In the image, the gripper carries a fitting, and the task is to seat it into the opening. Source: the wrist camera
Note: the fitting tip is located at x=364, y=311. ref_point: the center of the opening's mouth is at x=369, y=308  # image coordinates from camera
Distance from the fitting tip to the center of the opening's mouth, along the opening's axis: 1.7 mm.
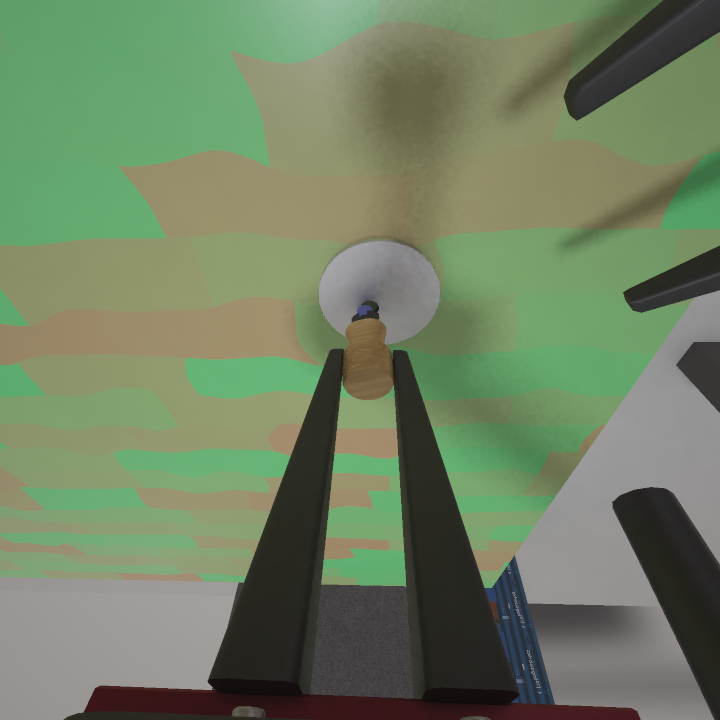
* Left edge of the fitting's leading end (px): x=357, y=311
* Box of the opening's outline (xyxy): [361, 301, 378, 315]
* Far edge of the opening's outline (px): x=369, y=315
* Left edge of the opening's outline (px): x=361, y=308
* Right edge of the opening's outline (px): x=378, y=308
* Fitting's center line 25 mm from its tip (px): x=366, y=343
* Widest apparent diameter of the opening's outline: 17 px
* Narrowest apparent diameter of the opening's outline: 14 px
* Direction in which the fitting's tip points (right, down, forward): [-0.02, -0.71, 0.70]
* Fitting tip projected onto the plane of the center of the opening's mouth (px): x=364, y=309

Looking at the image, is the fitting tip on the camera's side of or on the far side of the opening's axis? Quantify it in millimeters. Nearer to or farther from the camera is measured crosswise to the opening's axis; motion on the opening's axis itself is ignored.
1 mm to the far side

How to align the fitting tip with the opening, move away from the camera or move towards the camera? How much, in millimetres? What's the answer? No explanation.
1 mm towards

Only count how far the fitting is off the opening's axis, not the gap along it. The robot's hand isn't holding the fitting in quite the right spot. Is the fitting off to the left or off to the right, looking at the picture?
It's off to the left.

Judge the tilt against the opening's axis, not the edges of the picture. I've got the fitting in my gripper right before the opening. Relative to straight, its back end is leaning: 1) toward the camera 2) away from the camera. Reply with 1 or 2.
2

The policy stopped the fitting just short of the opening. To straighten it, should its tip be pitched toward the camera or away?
Its tip should be pitched away from the camera.

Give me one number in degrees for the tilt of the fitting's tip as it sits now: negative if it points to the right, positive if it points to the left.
+3.1°
